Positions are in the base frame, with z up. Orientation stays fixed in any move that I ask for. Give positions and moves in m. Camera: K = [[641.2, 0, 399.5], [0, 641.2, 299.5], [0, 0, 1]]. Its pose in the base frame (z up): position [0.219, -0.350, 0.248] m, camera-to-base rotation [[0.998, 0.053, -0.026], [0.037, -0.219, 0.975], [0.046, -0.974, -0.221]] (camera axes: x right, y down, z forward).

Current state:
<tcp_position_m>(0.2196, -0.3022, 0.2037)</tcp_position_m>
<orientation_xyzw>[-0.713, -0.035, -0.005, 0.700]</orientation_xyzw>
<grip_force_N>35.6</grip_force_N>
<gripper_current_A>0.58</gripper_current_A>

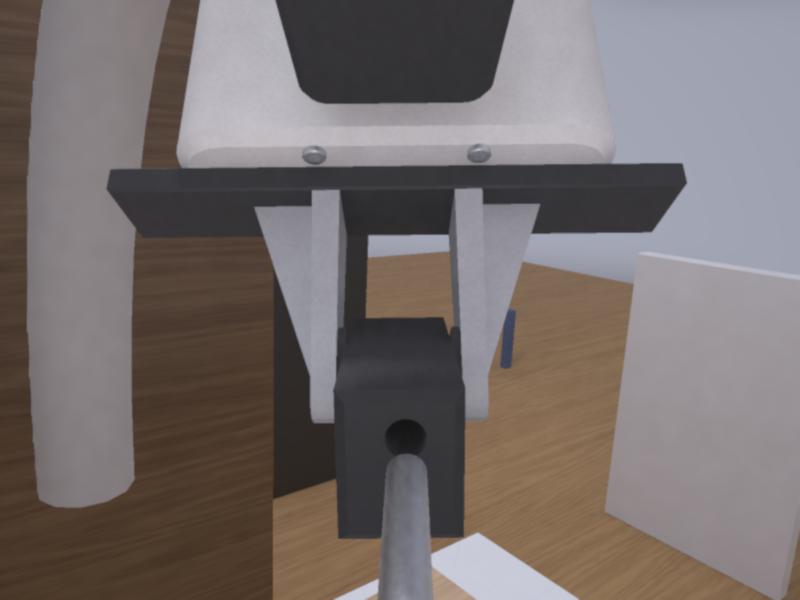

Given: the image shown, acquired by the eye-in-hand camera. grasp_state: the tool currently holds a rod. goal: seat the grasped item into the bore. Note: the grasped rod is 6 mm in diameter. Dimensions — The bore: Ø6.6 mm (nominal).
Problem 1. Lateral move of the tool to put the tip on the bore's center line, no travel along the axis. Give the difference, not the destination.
(-0.0002, 0.0000, 0.0027)
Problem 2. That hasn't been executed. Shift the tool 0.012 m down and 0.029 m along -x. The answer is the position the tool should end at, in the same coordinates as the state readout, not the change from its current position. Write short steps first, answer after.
Now at (0.2196, -0.3022, 0.2037)
Move by (-0.0290, 0.0000, -0.0120)
x: 0.2196 - 0.0290 = 0.1906
y: -0.3022 + 0.0000 = -0.3022
z: 0.2037 - 0.0120 = 0.1917
Answer: (0.1906, -0.3022, 0.1917)
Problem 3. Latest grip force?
35.6 N
